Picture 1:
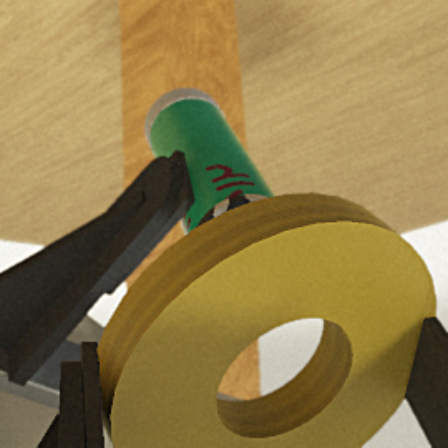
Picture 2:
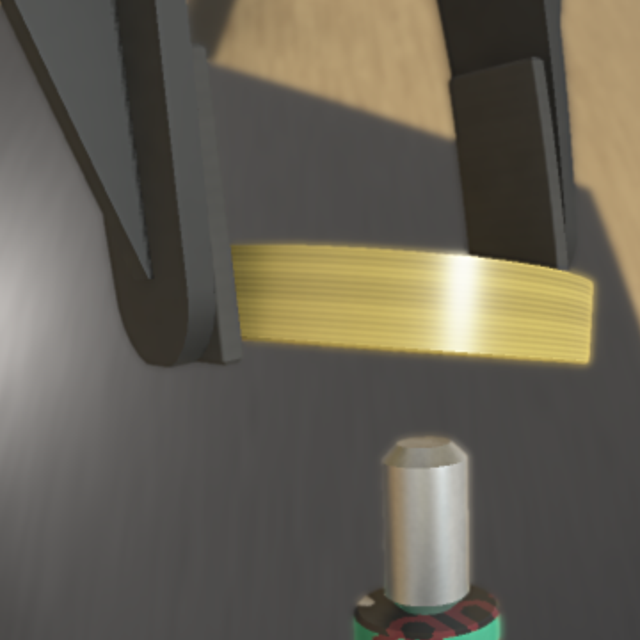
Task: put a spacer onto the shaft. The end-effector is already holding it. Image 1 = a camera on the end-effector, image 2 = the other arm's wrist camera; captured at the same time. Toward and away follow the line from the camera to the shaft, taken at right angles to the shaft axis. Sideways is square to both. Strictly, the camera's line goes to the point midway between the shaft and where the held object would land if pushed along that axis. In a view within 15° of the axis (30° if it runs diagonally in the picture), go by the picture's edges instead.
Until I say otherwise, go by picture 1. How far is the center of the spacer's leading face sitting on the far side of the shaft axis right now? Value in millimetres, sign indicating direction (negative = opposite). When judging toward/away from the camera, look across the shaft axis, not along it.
-4.0
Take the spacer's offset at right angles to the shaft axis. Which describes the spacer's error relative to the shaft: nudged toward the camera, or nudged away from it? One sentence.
It's nudged toward the camera.
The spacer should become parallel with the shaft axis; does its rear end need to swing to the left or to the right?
Left
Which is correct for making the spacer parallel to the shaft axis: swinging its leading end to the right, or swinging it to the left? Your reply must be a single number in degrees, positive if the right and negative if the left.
9
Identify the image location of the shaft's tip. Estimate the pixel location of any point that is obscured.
(276, 306)
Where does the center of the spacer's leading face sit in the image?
(259, 345)
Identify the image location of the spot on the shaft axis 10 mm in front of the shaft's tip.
(296, 345)
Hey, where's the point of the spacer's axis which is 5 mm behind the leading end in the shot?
(275, 366)
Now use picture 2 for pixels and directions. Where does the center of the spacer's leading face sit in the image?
(371, 350)
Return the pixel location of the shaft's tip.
(423, 441)
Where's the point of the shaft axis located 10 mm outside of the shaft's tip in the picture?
(420, 355)
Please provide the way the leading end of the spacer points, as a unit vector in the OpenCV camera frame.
[-0.08, 0.99, -0.06]
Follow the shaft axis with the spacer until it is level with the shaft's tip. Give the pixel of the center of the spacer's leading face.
(375, 449)
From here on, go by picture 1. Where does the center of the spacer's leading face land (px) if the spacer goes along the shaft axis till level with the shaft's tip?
(239, 301)
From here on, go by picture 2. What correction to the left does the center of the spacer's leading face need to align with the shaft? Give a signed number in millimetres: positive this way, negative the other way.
-5.5
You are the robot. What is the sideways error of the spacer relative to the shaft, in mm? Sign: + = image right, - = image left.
-5.5 mm
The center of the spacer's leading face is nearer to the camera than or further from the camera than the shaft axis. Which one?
Nearer
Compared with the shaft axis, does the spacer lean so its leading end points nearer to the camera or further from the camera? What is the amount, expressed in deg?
7° nearer
